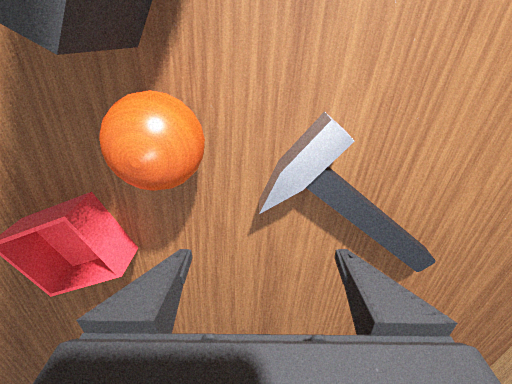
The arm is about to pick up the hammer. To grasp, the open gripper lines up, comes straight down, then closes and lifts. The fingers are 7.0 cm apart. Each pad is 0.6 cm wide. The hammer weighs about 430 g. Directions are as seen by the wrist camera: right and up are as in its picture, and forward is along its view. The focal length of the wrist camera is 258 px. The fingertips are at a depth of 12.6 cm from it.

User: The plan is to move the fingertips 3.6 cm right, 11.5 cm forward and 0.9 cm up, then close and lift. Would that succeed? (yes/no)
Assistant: no

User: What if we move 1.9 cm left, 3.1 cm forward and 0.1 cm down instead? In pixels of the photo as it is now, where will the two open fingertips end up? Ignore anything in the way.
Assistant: (173, 243) and (288, 243)

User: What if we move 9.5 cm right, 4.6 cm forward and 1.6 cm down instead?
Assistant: (350, 260) and (456, 260)

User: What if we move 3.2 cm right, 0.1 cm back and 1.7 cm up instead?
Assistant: (256, 219) and (401, 219)

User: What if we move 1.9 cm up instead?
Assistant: (192, 215) and (334, 214)

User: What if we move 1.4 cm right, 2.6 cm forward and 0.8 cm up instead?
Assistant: (226, 228) and (345, 228)

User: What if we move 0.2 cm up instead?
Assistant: (192, 249) and (334, 250)

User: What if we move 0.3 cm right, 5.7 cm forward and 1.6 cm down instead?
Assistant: (216, 257) and (315, 257)

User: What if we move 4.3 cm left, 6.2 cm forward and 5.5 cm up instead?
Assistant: (153, 158) and (249, 158)
